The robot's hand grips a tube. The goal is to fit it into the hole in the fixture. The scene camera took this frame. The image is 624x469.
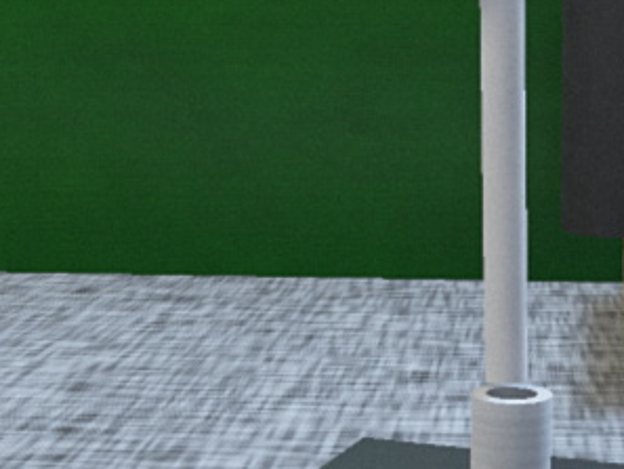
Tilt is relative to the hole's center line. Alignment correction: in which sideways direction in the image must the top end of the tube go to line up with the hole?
Right

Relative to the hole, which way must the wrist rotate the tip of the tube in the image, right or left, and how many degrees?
Left, 1.5 degrees

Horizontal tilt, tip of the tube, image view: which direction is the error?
Right

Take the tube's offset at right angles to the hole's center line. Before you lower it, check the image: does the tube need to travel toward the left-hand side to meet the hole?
No

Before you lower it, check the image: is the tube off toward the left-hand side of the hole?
Yes

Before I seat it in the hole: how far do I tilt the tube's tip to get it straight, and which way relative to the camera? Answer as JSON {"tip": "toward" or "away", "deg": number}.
{"tip": "away", "deg": 2.9}

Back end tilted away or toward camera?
away

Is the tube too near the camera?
No

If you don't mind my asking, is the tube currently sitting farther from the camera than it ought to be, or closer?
farther

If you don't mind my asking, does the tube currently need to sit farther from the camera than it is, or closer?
closer
